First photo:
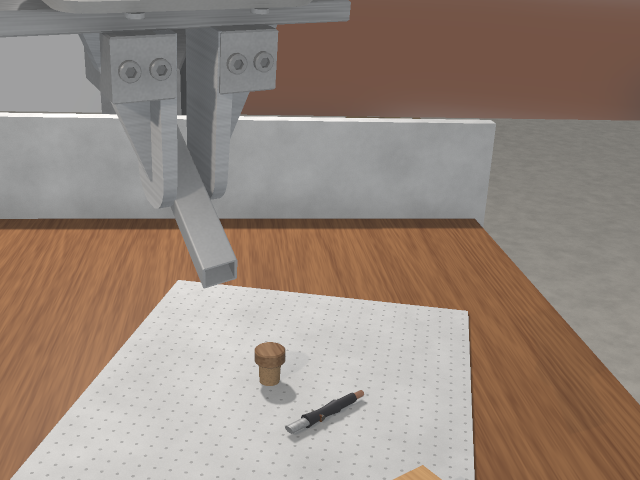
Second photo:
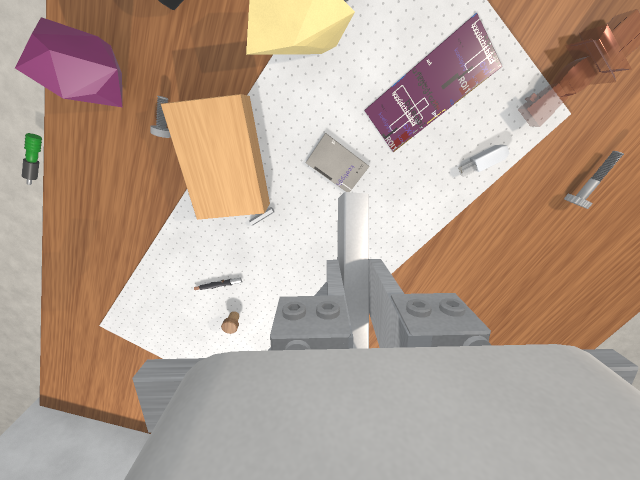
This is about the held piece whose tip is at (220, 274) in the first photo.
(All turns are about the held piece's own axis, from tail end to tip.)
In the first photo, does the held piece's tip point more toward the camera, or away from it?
Toward

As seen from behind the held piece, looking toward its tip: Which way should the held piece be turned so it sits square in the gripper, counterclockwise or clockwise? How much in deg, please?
Counterclockwise, 11.9°
